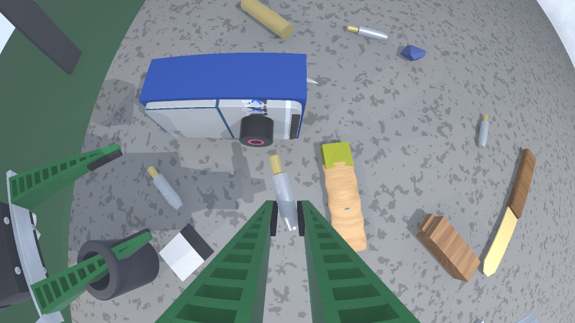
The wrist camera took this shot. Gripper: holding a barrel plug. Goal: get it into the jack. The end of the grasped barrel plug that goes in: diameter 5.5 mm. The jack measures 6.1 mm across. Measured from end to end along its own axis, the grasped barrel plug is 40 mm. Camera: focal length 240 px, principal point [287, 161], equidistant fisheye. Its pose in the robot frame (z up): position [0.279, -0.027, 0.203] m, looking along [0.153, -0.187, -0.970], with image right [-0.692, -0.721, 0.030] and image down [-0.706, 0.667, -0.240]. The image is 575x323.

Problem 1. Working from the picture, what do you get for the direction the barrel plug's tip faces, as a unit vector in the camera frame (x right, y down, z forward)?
[-0.26, -0.94, 0.23]

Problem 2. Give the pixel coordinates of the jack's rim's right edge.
[261, 142]

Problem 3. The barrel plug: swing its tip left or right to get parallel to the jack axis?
Right

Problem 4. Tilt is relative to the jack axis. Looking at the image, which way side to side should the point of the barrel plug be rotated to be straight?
Right

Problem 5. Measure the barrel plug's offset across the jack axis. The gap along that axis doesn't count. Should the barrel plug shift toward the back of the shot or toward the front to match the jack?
Toward the back

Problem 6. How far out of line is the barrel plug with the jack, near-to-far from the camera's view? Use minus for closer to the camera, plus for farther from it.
-4 mm

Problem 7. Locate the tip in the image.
[273, 155]

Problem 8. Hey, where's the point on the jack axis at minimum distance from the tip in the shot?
[255, 156]

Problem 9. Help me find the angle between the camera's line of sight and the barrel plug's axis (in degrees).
74°

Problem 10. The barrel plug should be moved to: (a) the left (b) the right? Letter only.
a

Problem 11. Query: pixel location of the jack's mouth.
[255, 142]

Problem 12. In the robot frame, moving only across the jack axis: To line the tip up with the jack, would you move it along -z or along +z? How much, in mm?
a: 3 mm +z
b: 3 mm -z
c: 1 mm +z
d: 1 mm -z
b

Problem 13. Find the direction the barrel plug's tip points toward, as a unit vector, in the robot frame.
[0.88, -0.48, -0.01]

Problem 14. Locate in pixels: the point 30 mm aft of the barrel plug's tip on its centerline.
[288, 211]

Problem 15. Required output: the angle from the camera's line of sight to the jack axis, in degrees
72°

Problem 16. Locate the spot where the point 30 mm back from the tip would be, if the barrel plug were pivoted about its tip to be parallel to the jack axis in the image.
[271, 213]

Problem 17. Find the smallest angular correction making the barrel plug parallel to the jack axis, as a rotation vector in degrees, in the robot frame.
[0, 0, -16]

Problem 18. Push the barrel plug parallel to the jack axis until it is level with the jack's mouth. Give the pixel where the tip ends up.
[274, 140]

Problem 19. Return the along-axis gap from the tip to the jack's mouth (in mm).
8 mm

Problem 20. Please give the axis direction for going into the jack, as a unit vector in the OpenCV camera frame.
[0.03, -0.97, 0.24]
